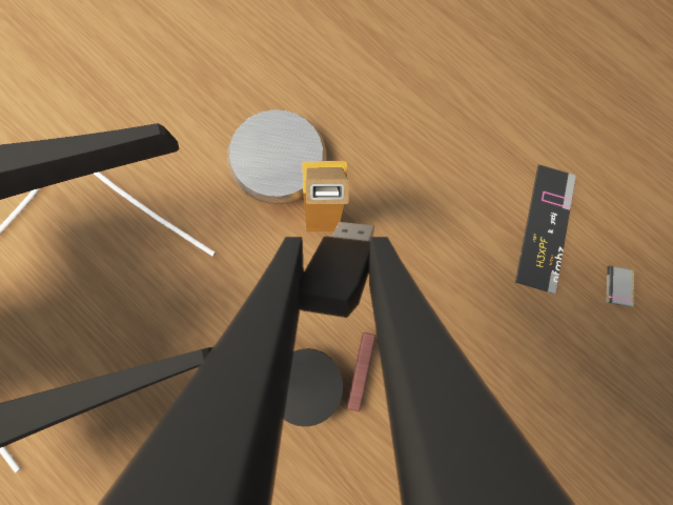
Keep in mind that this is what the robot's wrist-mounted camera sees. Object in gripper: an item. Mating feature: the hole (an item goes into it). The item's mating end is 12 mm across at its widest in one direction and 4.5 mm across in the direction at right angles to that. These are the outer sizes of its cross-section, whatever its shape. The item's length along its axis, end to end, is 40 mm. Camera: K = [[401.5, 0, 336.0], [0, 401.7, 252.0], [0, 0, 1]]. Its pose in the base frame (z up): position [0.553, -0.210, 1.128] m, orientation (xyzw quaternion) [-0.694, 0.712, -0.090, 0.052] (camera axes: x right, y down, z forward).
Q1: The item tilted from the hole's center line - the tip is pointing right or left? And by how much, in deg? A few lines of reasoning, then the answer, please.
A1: Tip at [356, 229]
30 mm back along its center line: [333, 281]
If it were straight, that would be at [368, 263]
The difference has a component of 33.7 px left
At about 3.69 px/mm, that's 33.7 / 3.69 = 9.1 mm
Its rear end leans asin(9.1 / 30) = 18° that way, so its tip points right
Answer: 18 deg right
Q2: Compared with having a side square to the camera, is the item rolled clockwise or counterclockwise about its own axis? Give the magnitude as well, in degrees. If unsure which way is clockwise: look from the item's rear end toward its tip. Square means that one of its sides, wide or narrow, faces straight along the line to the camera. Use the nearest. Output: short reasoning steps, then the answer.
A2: Across its tip, its midline runs from [339, 227] to [374, 231]
Square to the camera, that would run from [340, 222] to [373, 236]
So it's rolled about 20° counterclockwise
Answer: 20 deg counterclockwise
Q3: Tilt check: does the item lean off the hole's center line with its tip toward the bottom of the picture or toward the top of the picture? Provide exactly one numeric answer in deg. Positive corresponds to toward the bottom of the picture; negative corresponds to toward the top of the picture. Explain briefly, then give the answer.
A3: Tip at [356, 229]
30 mm back along its center line: [333, 281]
If it were straight, that would be at [368, 263]
The difference has a component of 20.3 px toward the bottom of the picture
At about 3.39 px/mm, that's 20.3 / 3.39 = 6.0 mm
Its rear end leans asin(6.0 / 30) = 12° that way, so its tip points toward the top of the picture
Answer: -12
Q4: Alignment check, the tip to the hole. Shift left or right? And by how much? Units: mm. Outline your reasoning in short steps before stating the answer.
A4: Tip at [356, 229], hole at [327, 191]
Gap along the axis ≈ 40.0 mm
Pushed straight in, it lands at [346, 200]
Its miss has a component of 19.5 px right
Scale that way ≈ 2.34 px/mm
Offset = 19.5 / 2.34 = 8.3 mm
Answer: 8.3 mm left
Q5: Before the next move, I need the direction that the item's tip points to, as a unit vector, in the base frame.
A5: [0.67, -0.30, -0.68]
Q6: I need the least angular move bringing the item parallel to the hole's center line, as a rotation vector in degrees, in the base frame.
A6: [15, 12, 10]
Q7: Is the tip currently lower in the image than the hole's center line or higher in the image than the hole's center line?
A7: lower
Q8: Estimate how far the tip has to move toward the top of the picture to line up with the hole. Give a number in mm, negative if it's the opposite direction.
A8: 4.0
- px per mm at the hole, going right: 2.4
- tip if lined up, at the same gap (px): [331, 218]
